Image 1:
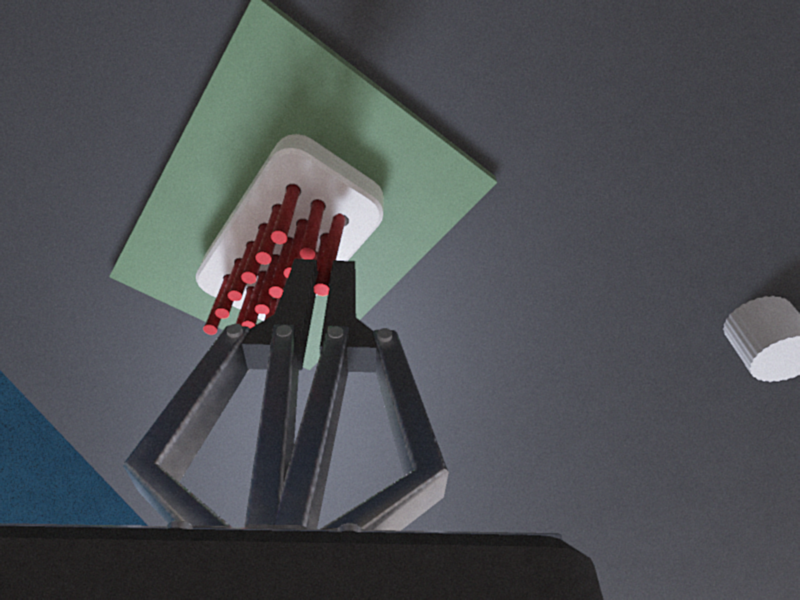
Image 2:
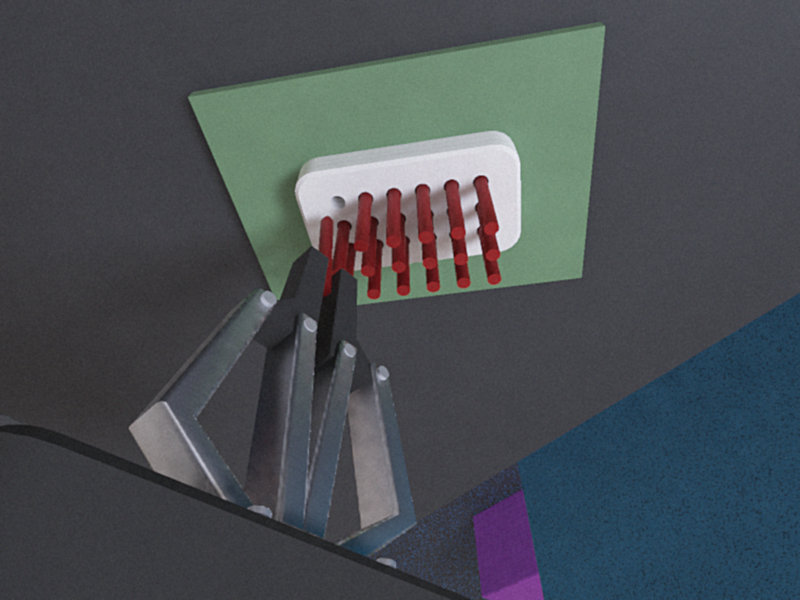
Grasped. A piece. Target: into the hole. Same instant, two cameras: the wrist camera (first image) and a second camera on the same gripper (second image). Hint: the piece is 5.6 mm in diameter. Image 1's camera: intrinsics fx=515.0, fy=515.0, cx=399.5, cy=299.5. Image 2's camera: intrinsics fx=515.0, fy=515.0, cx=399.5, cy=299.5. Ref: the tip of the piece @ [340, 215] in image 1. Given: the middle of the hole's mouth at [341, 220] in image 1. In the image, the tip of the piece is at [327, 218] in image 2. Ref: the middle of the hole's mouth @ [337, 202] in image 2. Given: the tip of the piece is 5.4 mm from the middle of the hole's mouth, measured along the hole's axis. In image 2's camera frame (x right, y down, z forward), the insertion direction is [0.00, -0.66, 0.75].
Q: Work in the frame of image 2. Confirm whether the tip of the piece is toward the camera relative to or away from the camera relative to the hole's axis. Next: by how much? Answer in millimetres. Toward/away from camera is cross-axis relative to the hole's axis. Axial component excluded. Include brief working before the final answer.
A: Image 2: leading end at [327, 218], hole at [337, 202]
Image 1: leading end at [340, 215], hole at [341, 220]
Let g be the gap along the axis, d the offset away from image 2's camera, and s the offset to the right in image 2
s ≈ -3.2 mm
In image 2 it looks 7.3 mm out along the axis: 0.52 g + 0.85 d + 0.01 s = 7.3
In image 1 it looks -2.1 mm out along the axis: 0.55 g - 0.63 d + 0.55 s = -2.1
Solving: g = 5.4 mm, d = 5.3 mm
Answer: Away, 5.3 mm
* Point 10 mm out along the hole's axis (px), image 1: [339, 233]
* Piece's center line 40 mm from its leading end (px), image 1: [324, 277]
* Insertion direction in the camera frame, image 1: [0.00, -0.66, 0.75]
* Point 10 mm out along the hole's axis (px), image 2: [335, 215]
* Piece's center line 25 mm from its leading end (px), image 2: [325, 253]
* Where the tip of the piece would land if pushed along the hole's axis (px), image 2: [328, 211]
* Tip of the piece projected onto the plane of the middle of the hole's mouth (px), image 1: [341, 208]

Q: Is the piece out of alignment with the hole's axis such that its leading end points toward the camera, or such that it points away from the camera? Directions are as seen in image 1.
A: Toward

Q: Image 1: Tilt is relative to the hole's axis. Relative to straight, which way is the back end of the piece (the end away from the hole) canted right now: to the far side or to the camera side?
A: Far side
